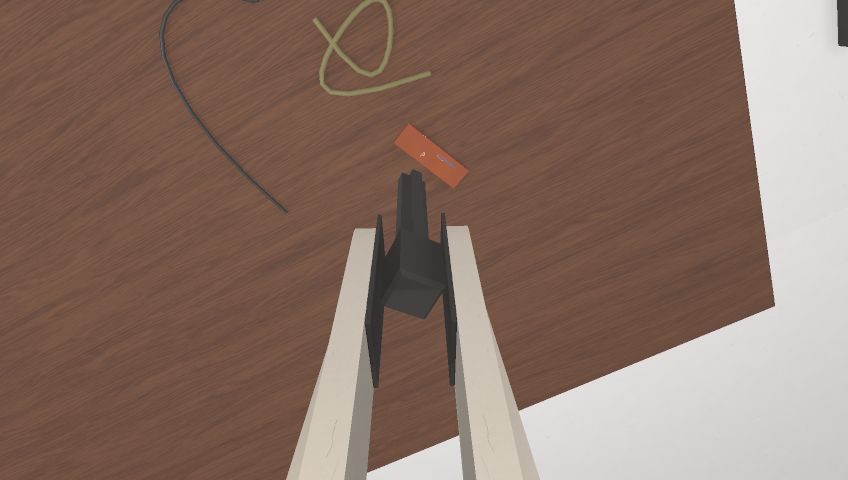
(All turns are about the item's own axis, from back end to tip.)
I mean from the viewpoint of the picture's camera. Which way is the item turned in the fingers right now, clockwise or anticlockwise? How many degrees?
27° clockwise

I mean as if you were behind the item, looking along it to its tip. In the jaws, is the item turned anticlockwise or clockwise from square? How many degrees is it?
27° clockwise

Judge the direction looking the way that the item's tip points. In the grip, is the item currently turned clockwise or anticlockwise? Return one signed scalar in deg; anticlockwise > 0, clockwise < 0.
-27

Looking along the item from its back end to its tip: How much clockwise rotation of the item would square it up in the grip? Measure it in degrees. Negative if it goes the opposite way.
-27
